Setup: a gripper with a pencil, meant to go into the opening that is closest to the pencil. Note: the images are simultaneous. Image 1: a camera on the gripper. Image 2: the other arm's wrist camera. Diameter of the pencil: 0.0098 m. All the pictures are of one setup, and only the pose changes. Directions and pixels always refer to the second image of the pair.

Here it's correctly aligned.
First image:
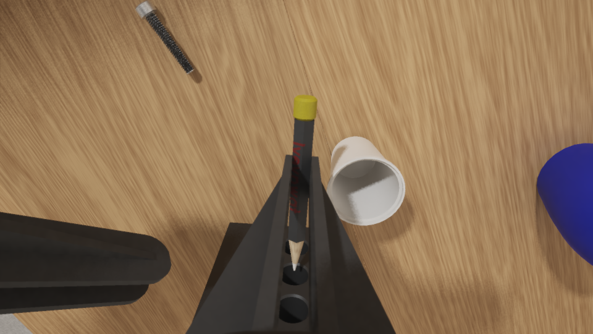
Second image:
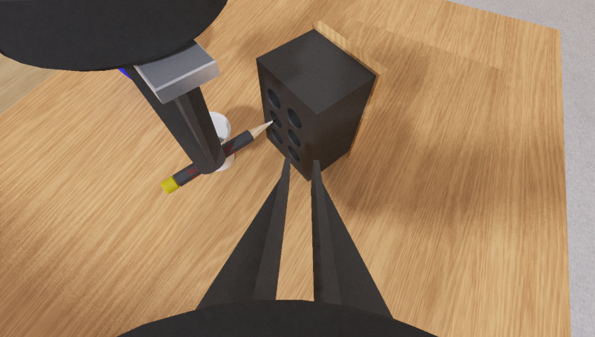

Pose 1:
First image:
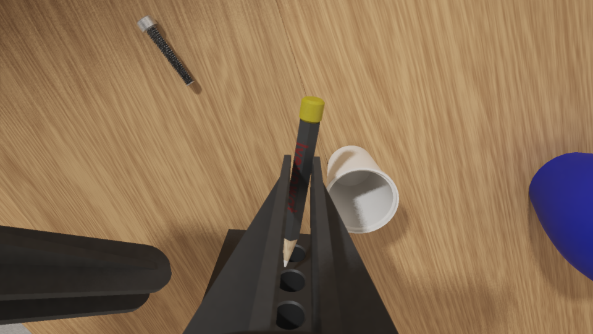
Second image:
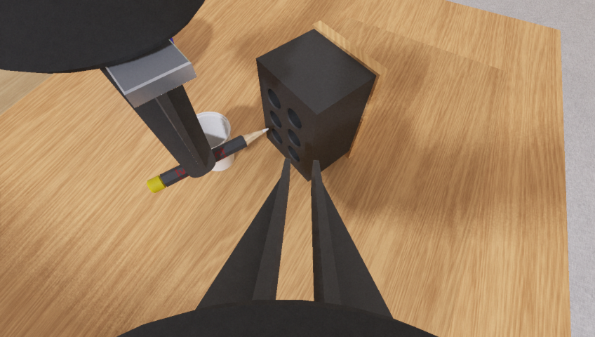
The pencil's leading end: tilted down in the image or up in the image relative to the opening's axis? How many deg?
down, 5°

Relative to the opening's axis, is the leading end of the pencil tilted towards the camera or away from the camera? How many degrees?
towards, 1°

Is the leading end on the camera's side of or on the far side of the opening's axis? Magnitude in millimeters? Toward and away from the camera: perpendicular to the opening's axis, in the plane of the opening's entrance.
camera's side, 2.1 mm
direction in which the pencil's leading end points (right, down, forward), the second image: [0.82, -0.47, 0.32]

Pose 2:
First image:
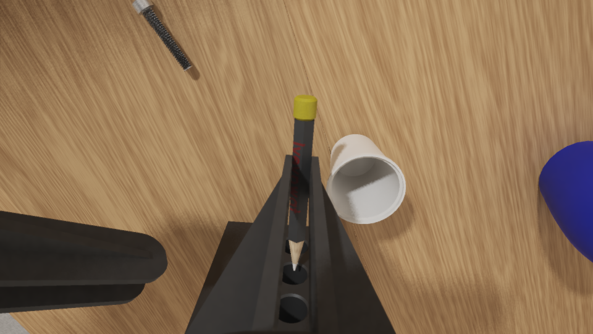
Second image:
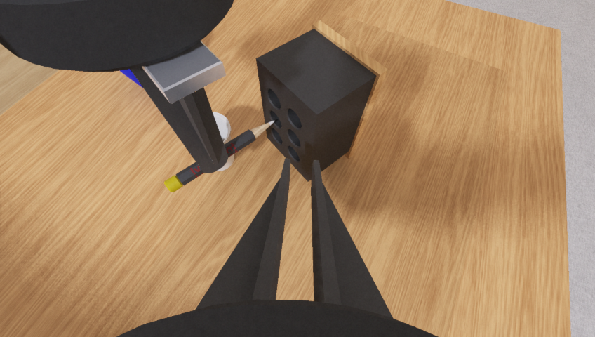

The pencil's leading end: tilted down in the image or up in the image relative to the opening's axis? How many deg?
0°

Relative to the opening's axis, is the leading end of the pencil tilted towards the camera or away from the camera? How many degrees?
0°

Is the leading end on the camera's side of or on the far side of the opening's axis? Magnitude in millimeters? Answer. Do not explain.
far side, 1.7 mm
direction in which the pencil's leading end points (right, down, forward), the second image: [0.77, -0.56, 0.32]
